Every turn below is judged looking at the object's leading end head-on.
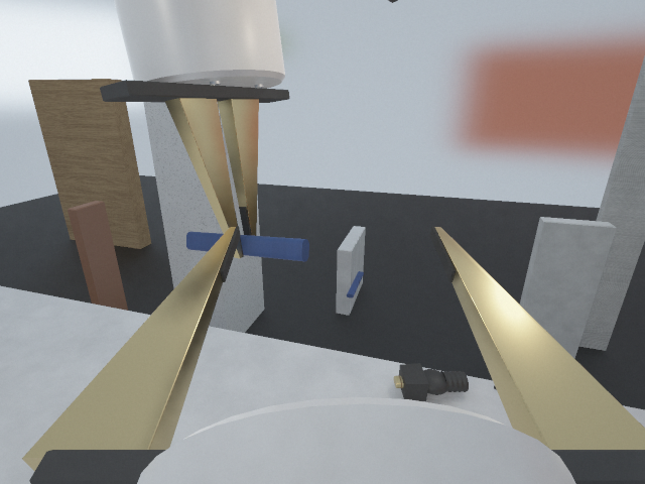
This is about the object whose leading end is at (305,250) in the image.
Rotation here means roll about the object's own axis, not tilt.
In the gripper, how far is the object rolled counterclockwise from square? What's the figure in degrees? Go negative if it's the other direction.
-15
